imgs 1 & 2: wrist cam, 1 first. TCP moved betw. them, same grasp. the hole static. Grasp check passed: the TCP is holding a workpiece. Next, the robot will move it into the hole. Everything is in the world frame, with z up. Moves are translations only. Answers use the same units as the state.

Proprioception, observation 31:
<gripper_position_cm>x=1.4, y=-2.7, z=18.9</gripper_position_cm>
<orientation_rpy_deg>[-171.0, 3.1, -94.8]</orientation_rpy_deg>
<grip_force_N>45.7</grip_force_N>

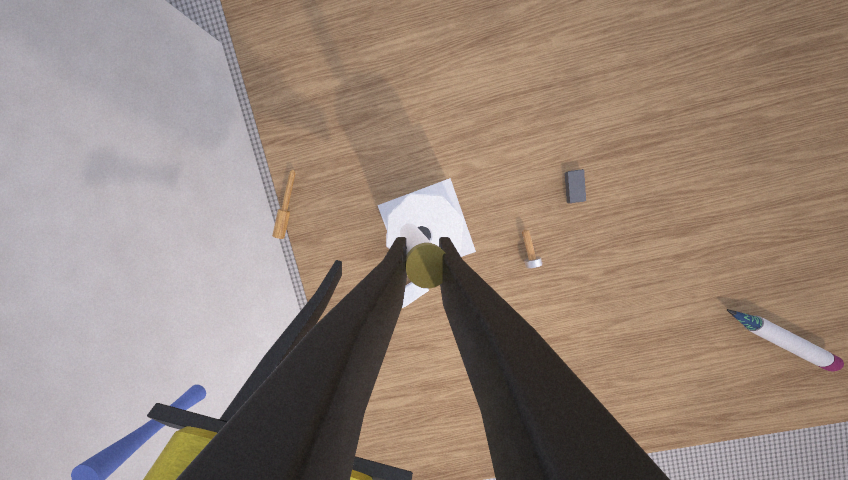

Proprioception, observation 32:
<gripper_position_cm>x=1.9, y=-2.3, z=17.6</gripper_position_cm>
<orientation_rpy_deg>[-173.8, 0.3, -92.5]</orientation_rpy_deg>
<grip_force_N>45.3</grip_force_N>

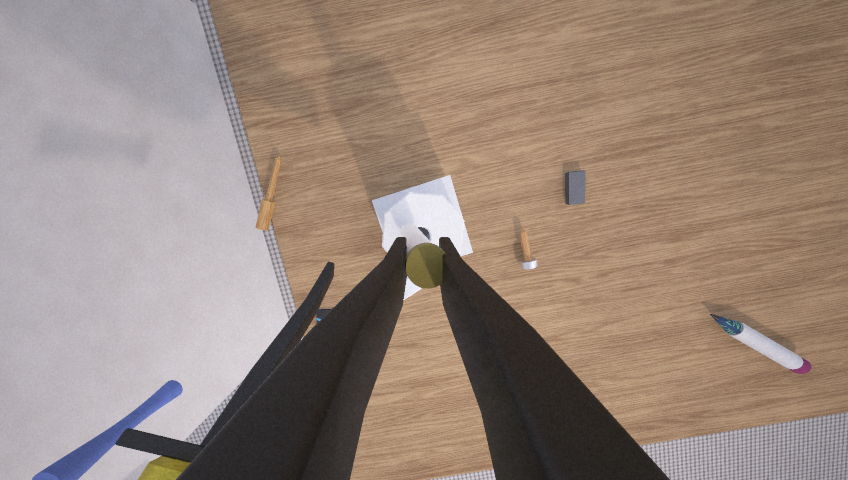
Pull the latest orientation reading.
[-173.8, 0.3, -92.5]
